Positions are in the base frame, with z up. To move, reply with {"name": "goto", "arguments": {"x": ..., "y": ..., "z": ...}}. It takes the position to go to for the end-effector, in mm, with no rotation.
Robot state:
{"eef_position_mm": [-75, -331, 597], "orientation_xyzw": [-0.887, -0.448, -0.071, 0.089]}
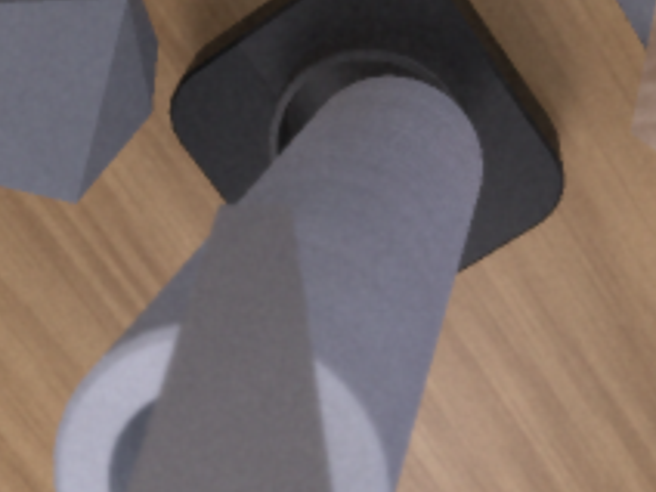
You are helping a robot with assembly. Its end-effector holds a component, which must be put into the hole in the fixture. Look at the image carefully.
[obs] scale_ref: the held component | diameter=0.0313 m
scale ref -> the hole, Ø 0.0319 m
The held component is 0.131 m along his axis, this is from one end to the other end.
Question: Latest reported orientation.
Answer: [-0.887, -0.448, -0.071, 0.089]
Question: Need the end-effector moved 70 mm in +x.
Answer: {"name": "goto", "arguments": {"x": -5, "y": -331, "z": 597}}
